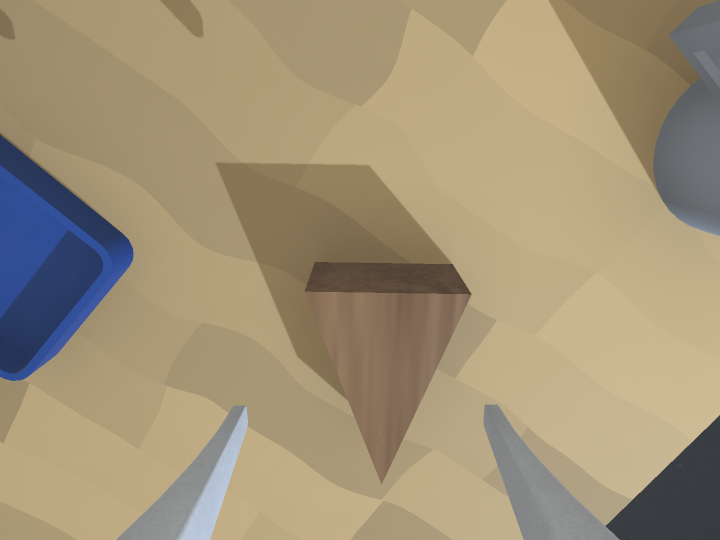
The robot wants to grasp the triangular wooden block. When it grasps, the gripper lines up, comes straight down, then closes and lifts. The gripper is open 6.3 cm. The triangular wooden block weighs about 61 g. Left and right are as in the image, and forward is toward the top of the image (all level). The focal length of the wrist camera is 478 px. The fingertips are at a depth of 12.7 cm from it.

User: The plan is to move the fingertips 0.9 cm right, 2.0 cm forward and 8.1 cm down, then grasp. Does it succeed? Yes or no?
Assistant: No

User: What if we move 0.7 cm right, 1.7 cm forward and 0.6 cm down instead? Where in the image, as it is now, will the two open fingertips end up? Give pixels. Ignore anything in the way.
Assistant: (273, 347) and (508, 346)

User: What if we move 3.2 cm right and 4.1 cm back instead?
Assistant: (365, 536) and (582, 536)

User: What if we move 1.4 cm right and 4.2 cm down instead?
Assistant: (314, 344) and (494, 343)
